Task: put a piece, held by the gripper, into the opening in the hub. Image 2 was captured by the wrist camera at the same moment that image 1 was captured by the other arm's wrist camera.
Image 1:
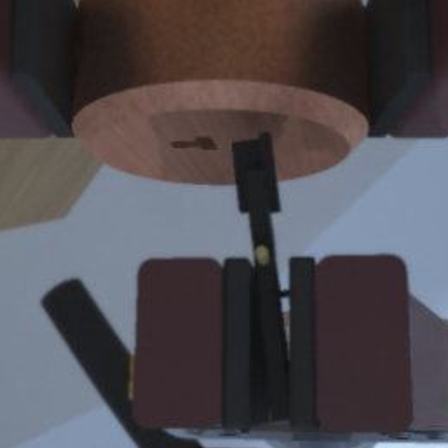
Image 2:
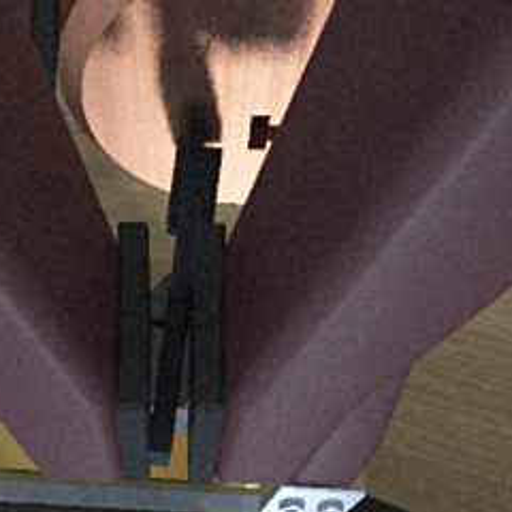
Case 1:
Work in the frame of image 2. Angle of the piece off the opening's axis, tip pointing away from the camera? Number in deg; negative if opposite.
-6

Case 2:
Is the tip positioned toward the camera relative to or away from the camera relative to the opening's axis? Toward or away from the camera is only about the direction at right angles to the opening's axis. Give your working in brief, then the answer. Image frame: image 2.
Image 2: tip at (200, 149), opening at (275, 133)
Image 1: tip at (252, 142), opening at (192, 144)
Let g be the gap along the axis, d the offset away from image 2's camera, and s the offset to the right in image 2
s ≈ -7.0 mm
In image 2 it looks 1.0 mm out along the axis: 0.8 g + 0.6 d + 0.03 s = 1.0
In image 1 it looks -0.3 mm out along the axis: 0.95 g - 0.29 d + 0.08 s = -0.3
Solving: g = 0.6 mm, d = 1.2 mm
Final answer: away

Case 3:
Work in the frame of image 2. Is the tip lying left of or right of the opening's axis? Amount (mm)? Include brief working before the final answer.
Tip at (200, 149), opening at (275, 133)
Gap along the axis ≈ 0.6 mm
Pushed straight in, it lands at (200, 143)
Its miss has a component of 75.1 px left
Scale that way ≈ 10.73 px/mm
Offset = 75.1 / 10.73 = 7.0 mm
Final answer: left, 7.0 mm

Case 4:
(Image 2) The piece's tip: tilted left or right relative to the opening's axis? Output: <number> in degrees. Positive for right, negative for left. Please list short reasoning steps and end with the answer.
Tip at (200, 149)
20 mm back along its center line: (172, 355)
If it were straight, that would be at (199, 347)
The difference has a component of 28.2 px left
At about 10.98 px/mm, that's 28.2 / 10.98 = 2.6 mm
Its rear end leans asin(2.6 / 20) = 7° that way, so its tip points right
Final answer: 7
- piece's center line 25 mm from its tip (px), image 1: (278, 372)
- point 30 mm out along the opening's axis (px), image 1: (188, 418)
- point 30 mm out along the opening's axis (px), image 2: (279, 441)
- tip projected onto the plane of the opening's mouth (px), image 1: (252, 137)

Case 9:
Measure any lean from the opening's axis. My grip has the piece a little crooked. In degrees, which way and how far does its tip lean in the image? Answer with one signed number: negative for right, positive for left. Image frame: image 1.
6°

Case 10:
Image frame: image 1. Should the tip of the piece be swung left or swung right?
It should be swung right.
